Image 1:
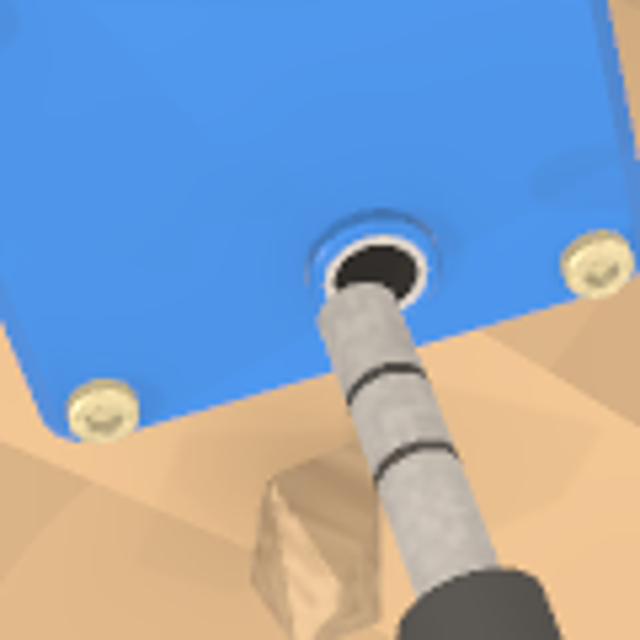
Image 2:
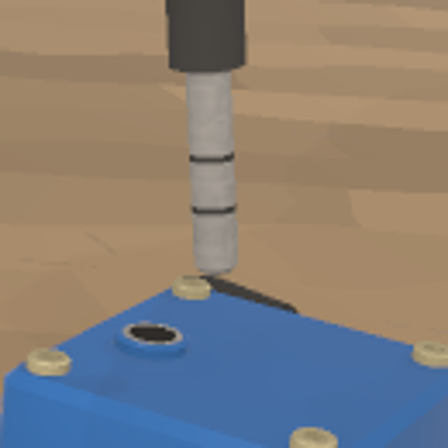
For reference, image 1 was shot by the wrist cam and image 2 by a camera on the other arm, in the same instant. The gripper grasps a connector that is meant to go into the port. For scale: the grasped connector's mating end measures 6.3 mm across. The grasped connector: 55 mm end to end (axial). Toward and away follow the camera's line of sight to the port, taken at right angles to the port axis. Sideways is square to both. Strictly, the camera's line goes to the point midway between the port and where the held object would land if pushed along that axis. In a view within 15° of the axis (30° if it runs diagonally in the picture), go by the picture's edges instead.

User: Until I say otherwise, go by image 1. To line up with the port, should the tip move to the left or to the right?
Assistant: Right
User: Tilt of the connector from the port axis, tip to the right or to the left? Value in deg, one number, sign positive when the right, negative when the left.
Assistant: -3
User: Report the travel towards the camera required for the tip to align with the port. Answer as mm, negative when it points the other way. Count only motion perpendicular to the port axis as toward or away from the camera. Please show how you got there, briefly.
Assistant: Image 1: tip at (353, 303), port at (376, 277)
Image 2: tip at (216, 270), port at (152, 333)
Let g be the gap along the axis, d the offset away from image 1's camera, and s the offset to the right in image 1
s ≈ -2.3 mm
In image 1 it looks 1.3 mm out along the axis: 0.66 g + 0.75 d + 0.01 s = 1.3
In image 2 it looks 10.0 mm out along the axis: 0.94 g + 0.14 d - 0.31 s = 10.0
Solving: g = 11.1 mm, d = -8.0 mm
Answer: -8.0
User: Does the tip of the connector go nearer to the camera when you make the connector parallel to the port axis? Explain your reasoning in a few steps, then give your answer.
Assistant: Tip at (353, 303)
30 mm back along its center line: (471, 617)
If it were straight, that would be at (439, 587)
The difference has a component of 42.1 px further from the camera
At about 9.71 px/mm, that's 42.1 / 9.71 = 4.3 mm
Its back end leans asin(4.3 / 30) = 8° that way, so its tip points nearer to the camera
Answer: No
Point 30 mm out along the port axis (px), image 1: (458, 538)
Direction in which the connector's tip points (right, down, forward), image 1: [-0.11, -0.76, 0.64]
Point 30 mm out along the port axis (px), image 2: (174, 134)
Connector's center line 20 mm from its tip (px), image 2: (210, 134)
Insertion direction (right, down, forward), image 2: [-0.10, 0.96, 0.26]
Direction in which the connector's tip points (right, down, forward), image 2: [0.06, 0.97, 0.24]
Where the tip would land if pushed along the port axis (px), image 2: (208, 343)
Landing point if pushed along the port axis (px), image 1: (325, 215)
